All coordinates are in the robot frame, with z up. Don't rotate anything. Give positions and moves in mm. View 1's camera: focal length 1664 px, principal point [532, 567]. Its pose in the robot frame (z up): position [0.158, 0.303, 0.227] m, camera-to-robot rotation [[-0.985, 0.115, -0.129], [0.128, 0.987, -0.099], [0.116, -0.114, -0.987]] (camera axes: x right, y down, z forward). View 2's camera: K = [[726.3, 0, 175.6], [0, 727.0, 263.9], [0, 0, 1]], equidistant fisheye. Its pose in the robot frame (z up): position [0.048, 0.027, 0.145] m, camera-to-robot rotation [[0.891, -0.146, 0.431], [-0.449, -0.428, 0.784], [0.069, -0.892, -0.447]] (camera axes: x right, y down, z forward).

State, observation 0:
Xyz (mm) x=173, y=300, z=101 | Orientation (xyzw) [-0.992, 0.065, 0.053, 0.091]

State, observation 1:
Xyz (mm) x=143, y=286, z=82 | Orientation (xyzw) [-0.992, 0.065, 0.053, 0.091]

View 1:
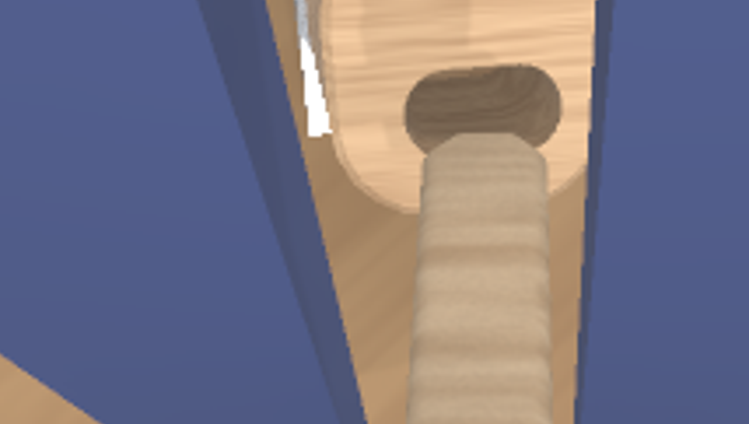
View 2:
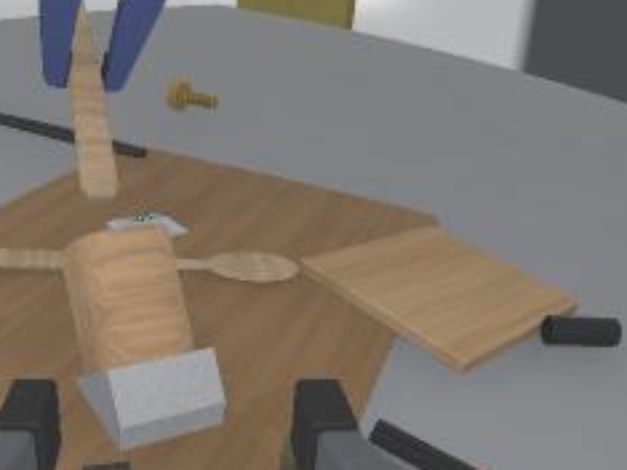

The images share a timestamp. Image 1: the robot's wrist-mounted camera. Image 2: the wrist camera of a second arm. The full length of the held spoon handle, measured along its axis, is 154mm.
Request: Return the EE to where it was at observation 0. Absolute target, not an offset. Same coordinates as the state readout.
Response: x=173, y=300, z=101
